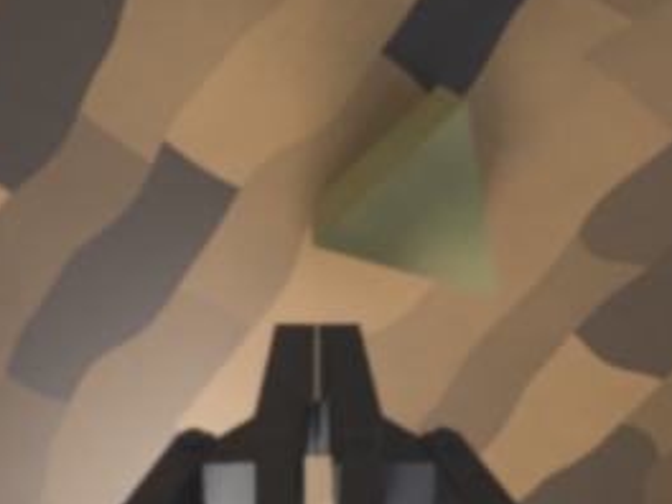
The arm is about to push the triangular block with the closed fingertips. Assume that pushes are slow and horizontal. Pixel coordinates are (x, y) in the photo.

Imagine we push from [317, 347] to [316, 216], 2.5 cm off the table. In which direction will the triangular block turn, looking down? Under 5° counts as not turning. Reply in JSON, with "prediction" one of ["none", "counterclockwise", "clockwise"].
{"prediction": "clockwise"}
